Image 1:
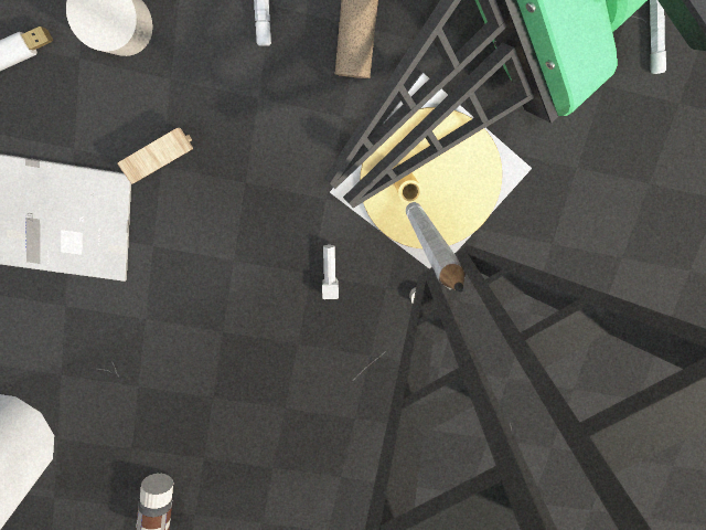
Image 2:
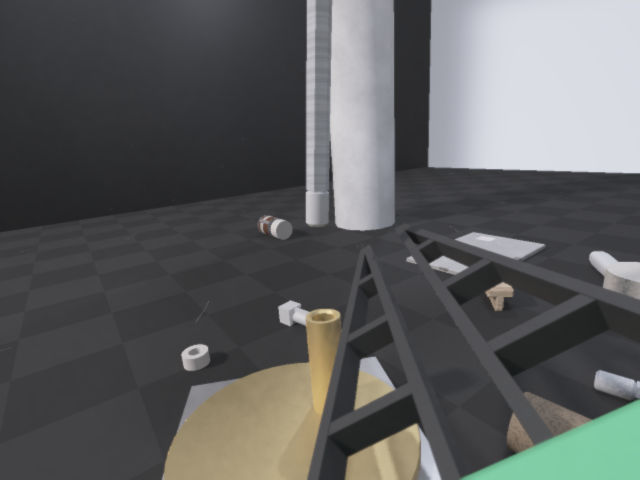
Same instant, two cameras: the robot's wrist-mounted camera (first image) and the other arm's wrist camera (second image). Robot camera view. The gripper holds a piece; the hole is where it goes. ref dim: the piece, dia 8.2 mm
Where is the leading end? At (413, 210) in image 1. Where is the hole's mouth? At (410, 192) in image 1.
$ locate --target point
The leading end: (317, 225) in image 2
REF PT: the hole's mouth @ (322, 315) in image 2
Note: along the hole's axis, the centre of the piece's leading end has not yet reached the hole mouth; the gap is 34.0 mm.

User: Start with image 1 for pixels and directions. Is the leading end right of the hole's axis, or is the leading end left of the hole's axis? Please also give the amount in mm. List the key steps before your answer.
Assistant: Leading end at (413, 210), hole at (410, 192)
Gap along the axis ≈ 34.0 mm
Pushed straight in, it lands at (405, 194)
Its miss has a component of 4.3 px left
Scale that way ≈ 1.81 px/mm
Offset = 4.3 / 1.81 = 2.4 mm
Answer: left, 2.4 mm

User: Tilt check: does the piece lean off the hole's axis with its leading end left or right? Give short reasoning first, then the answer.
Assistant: Leading end at (413, 210)
50 mm back along its center line: (425, 230)
If it were straight, that would be at (428, 241)
The difference has a component of 4.0 px left
At about 2.5 px/mm, that's 4.0 / 2.5 = 1.6 mm
Its rear end leans asin(1.6 / 50) = 2° that way, so its leading end points right
Answer: right

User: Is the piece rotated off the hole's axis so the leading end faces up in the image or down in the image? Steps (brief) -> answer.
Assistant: Leading end at (413, 210)
50 mm back along its center line: (425, 230)
If it were straight, that would be at (428, 241)
The difference has a component of 11.2 px up in the image
At about 2.4 px/mm, that's 11.2 / 2.4 = 4.7 mm
Its rear end leans asin(4.7 / 50) = 5° that way, so its leading end points down in the image
Answer: down

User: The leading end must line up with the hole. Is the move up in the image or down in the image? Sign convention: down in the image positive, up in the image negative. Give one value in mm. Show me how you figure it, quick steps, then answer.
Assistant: Leading end at (413, 210), hole at (410, 192)
Gap along the axis ≈ 34.0 mm
Pushed straight in, it lands at (405, 194)
Its miss has a component of 2.4 px down in the image
Scale that way ≈ 1.79 px/mm
Offset = 2.4 / 1.79 = 1.3 mm
Answer: -1.3
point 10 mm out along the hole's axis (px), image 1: (412, 196)
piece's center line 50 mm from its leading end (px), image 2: (318, 76)
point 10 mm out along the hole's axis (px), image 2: (320, 290)
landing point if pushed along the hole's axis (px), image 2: (324, 312)

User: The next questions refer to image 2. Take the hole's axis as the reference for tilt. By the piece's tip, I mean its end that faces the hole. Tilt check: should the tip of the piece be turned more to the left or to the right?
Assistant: right

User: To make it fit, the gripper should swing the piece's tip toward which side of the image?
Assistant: Right
